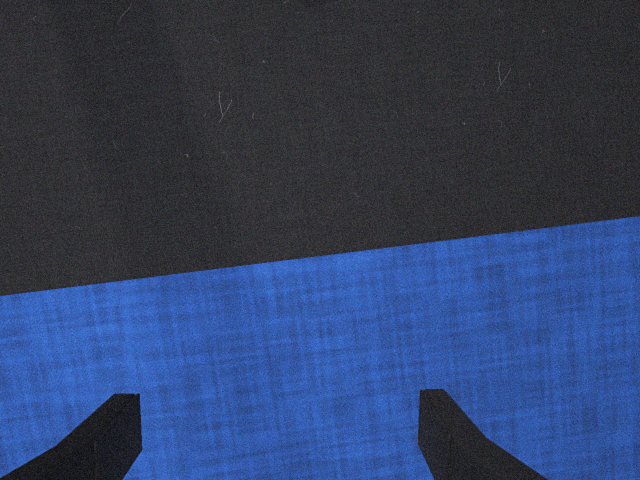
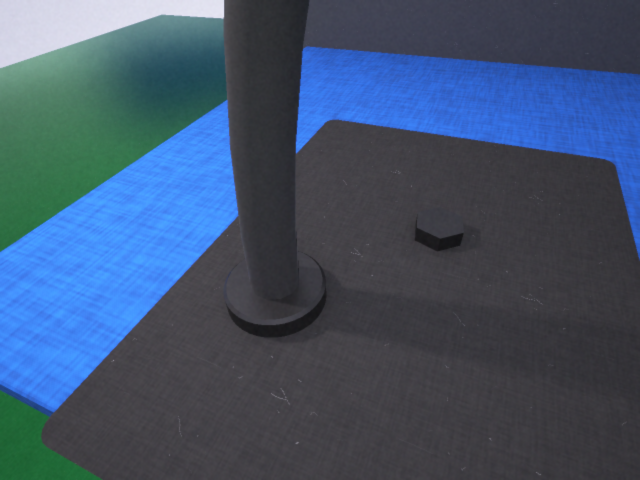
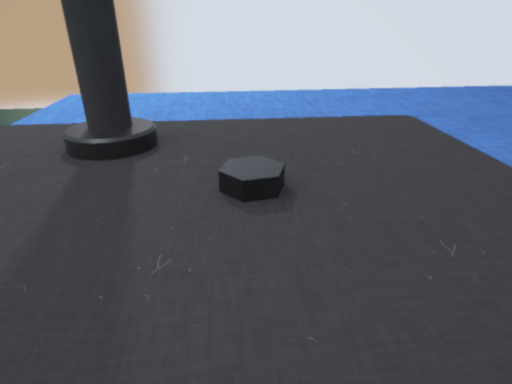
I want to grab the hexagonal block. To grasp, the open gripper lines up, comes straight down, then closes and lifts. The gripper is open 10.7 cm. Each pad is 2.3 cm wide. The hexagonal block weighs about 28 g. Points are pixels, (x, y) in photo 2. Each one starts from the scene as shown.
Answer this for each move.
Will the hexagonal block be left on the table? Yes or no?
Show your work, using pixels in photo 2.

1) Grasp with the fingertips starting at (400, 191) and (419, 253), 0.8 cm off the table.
Way in: clear.
The fingers overlap it by 1.0 cm from their tips.
They only catch its edge, so the first finger pushes it aside.
Answer: Yes

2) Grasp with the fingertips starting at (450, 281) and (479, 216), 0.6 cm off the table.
Way in: clear.
The fingers overlap it by 1.1 cm from their tips.
They only catch its edge, so the first finger pushes it aside.
Answer: Yes

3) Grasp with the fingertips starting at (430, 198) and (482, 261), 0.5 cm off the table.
Way in: clear.
The fingers overlap it by 1.3 cm from their tips.
Width at the pads: 4.5 cm
Once gripped, the pads press on it head-on.
Weight: about 28 g
Center of mass: (438, 228), 1.7 cm horizontally from the middle of where it's gripped
The pads can hold that.
Answer: No

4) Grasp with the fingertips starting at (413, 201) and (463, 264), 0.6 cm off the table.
Way in: clear.
The fingers overlap it by 1.2 cm from their tips.
Width at the pads: 4.5 cm
Once gripped, the pads press on it head-on.
Weight: about 28 g
Center of mass: (438, 228), 0.2 cm horizontally from the middle of where it's gripped
The pads can hold that.
Answer: No

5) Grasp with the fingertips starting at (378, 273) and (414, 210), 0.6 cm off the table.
Way in: clear.
The fingers overlap it by 1.1 cm from their tips.
They only catch its edge, so the first finger pushes it aside.
Answer: Yes
